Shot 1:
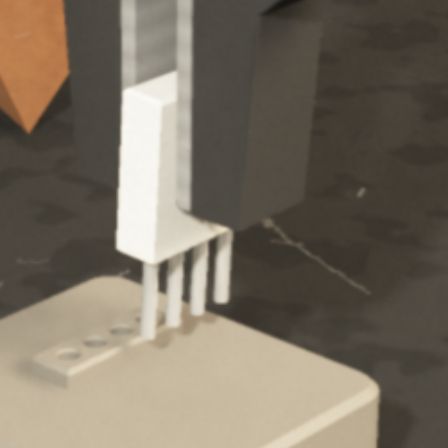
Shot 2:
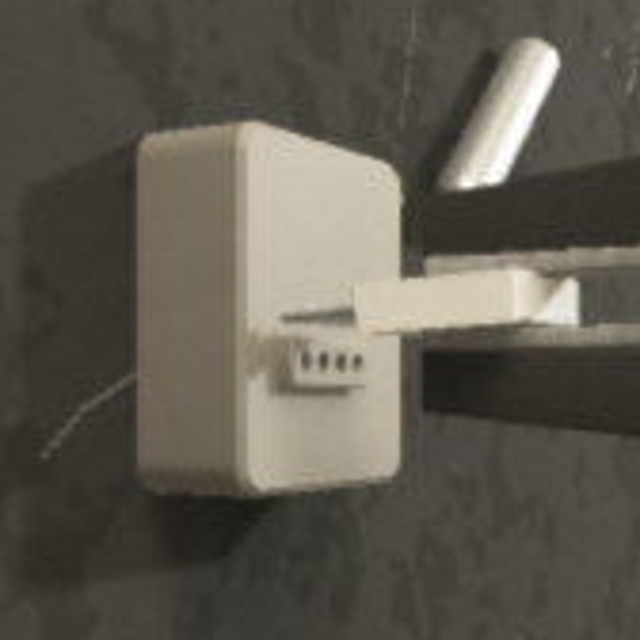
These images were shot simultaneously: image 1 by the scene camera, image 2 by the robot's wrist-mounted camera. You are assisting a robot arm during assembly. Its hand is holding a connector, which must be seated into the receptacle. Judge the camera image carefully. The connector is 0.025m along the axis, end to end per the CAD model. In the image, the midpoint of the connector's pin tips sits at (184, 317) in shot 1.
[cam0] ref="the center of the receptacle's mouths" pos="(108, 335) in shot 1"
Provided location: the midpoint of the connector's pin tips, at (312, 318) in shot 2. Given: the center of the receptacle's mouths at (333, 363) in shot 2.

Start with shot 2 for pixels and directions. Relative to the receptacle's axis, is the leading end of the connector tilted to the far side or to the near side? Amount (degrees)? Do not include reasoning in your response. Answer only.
near side, 0.4 degrees
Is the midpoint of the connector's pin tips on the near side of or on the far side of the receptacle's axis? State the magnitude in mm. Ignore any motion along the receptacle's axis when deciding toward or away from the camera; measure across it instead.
near side, 5.7 mm
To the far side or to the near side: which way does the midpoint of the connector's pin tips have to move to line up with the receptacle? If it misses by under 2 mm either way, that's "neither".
far side
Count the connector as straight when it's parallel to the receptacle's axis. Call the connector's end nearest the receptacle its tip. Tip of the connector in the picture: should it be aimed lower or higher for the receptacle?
higher
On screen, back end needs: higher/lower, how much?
Lower, 2.4°
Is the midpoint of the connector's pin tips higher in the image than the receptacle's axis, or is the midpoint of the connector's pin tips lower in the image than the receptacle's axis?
higher
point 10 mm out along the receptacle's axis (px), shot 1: (109, 238)
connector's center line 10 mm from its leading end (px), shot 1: (189, 223)
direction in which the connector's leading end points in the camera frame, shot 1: [-0.09, 0.94, 0.34]
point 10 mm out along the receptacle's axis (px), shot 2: (418, 362)
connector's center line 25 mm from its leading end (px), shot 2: (548, 299)
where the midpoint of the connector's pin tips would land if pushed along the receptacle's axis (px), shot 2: (302, 319)
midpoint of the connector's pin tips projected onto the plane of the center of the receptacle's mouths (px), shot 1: (184, 328)
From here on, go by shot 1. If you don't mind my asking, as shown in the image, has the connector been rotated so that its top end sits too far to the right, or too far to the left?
Its top end sits 1.6° too far to the right.
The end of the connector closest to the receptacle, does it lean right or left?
It leans left.
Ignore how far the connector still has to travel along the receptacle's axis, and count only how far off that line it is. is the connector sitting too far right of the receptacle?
yes
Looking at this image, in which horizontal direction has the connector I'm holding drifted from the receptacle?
To the right.
